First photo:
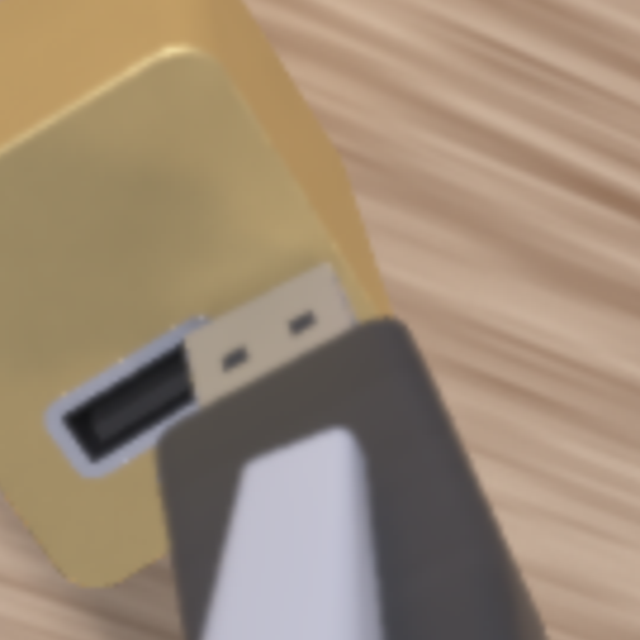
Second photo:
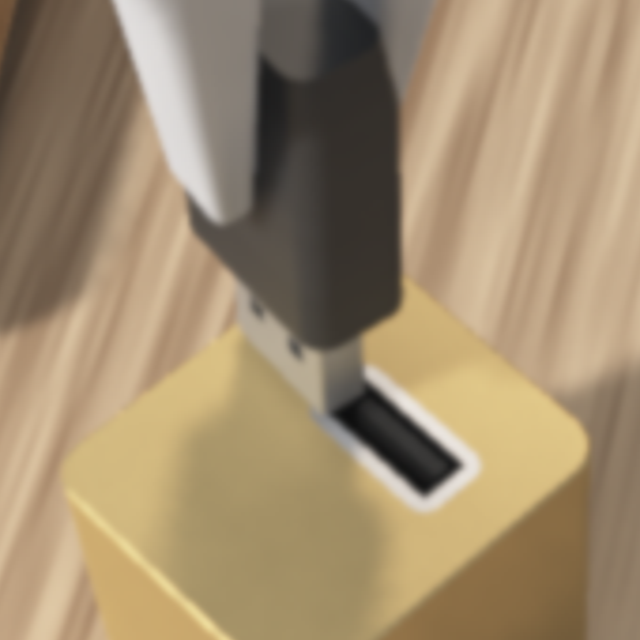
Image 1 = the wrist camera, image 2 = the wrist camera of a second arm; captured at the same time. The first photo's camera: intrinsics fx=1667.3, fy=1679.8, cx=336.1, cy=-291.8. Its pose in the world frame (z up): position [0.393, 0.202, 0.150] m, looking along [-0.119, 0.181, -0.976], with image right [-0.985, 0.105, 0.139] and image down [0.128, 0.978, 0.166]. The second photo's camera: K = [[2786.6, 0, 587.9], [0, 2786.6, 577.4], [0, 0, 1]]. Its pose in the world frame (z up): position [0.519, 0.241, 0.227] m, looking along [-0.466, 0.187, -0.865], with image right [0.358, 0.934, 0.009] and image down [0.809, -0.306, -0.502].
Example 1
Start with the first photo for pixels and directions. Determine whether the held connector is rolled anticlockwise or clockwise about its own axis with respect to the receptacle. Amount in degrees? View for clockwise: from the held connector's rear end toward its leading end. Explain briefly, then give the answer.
Across its leading end, its midline runs from (194, 358) to (339, 281)
Matched to the receptacle, that would run from (198, 364) to (336, 275)
So it's rolled about 6° clockwise
Answer: Clockwise, 6°

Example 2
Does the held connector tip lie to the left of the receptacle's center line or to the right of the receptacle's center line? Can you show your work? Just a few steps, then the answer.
Leading end at (267, 319), receptacle at (147, 397)
Gap along the axis ≈ 0.6 mm
Pushed straight in, it lands at (266, 316)
Its miss has a component of 128.6 px to the right
Scale that way ≈ 13.54 px/mm
Offset = 128.6 / 13.54 = 9.5 mm
Answer: Right

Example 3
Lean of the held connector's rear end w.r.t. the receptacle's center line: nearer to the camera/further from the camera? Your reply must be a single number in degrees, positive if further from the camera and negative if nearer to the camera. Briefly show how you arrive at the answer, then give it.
If it were straight, the held connector would be seen about 30° from end-on
It's seen about 34° from end-on
Its rear end leans 34 - 30 = 4° further from the camera, so its leading end points nearer to the camera
Answer: +4

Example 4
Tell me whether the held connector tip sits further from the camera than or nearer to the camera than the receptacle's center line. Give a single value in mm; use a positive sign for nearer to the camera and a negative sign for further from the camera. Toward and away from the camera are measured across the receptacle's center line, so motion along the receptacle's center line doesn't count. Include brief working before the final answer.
The first photo: leading end at (267, 319), receptacle at (147, 397)
The second photo: leading end at (301, 360), receptacle at (394, 437)
Let g be the gap along the axis, d the offset away from the first photo's camera, and s the offset to the right in the first photo
s ≈ 9.5 mm
In the first photo it looks -4.4 mm out along the axis: 0.53 g + 0.85 d - 0.06 s = -4.4
In the second photo it looks -7.0 mm across the axis (right is positive): 0.97 d - 0.24 s = -7.0
Solving: g = 0.6 mm, d = -4.9 mm
Answer: +4.9

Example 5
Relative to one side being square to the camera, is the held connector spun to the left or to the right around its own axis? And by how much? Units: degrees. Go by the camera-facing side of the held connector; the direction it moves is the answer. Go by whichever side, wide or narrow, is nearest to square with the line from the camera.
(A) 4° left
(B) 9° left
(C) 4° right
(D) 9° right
B

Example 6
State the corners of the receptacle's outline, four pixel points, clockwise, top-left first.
(58, 416), (201, 328), (234, 378), (92, 465)

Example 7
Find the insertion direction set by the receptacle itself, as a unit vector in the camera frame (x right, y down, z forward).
[-0.14, -0.17, 0.98]

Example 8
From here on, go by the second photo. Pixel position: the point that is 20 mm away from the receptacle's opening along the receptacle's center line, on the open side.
(380, 293)

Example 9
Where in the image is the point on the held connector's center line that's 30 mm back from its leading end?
(285, 102)

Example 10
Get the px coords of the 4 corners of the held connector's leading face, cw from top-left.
(237, 328), (281, 303), (366, 392), (322, 418)

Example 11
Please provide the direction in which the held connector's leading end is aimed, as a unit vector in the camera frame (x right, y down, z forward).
[-0.04, 0.57, 0.82]

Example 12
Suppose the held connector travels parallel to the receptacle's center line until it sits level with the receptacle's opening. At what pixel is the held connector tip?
(302, 364)

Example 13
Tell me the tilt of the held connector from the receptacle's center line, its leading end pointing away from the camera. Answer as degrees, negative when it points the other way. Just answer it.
-5
